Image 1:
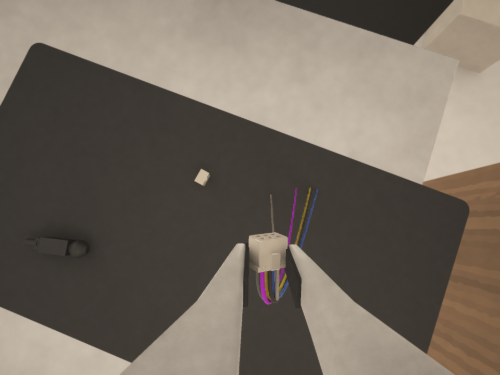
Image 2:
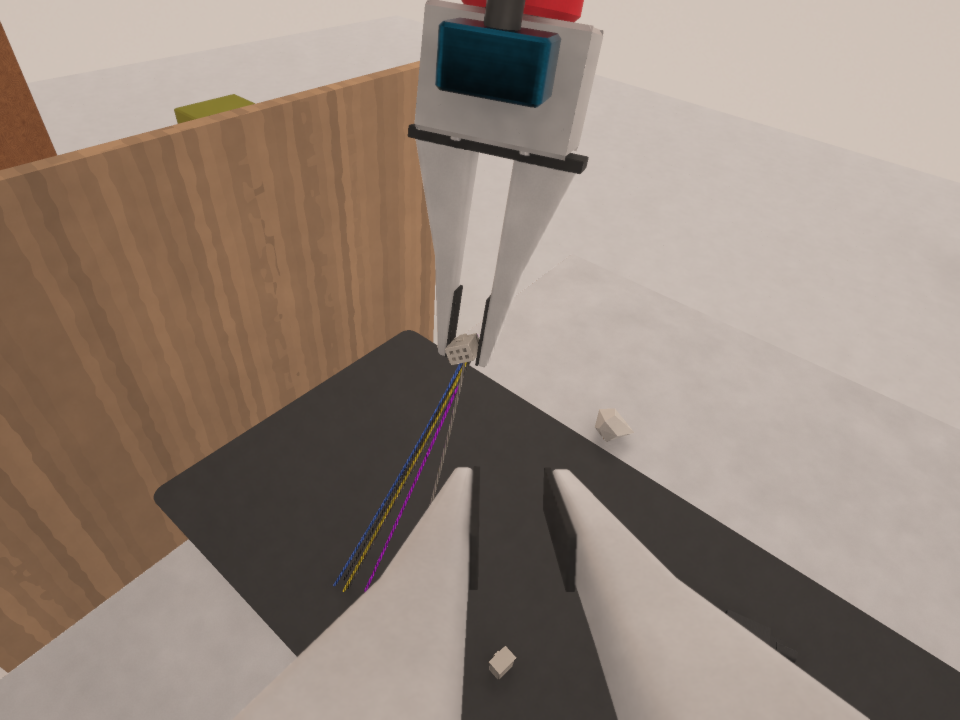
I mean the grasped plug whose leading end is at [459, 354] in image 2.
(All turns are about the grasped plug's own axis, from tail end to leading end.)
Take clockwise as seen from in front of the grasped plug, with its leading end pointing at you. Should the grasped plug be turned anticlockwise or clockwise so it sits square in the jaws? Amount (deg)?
clockwise, 29°

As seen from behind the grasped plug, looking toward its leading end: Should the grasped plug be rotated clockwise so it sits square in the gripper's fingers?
no
